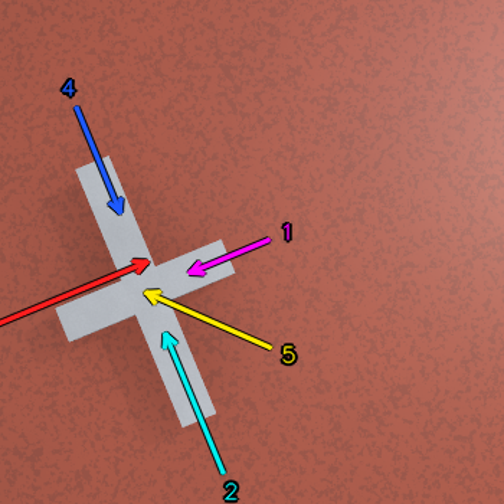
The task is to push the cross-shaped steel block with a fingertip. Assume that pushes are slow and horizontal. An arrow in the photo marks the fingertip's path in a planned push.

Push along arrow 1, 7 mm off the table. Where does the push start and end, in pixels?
From (268, 240) to (190, 272)

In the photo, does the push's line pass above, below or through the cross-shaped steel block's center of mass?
Through it

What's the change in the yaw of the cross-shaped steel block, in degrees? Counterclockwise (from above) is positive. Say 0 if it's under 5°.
0
